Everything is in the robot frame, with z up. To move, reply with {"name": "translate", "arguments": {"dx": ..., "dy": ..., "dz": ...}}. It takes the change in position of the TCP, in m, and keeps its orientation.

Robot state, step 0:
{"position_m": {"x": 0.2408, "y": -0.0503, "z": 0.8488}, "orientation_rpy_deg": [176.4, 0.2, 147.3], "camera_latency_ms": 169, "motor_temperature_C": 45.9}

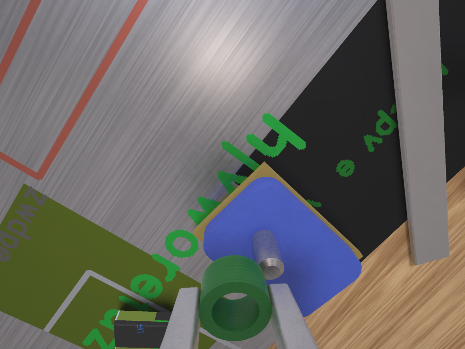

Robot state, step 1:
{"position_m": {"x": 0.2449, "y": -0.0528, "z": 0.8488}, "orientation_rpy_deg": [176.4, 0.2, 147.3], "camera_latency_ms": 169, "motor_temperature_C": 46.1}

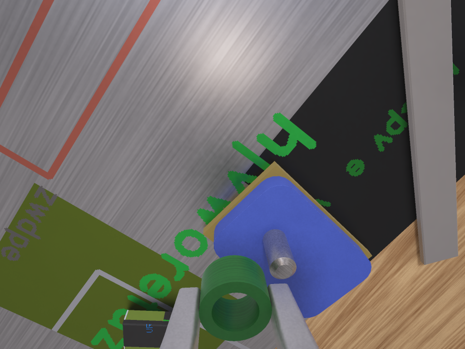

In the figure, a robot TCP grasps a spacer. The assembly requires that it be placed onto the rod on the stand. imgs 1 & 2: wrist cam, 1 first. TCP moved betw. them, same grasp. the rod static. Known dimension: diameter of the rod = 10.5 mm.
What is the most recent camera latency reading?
169 ms

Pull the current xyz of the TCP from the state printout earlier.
{"x": 0.2449, "y": -0.0528, "z": 0.8488}
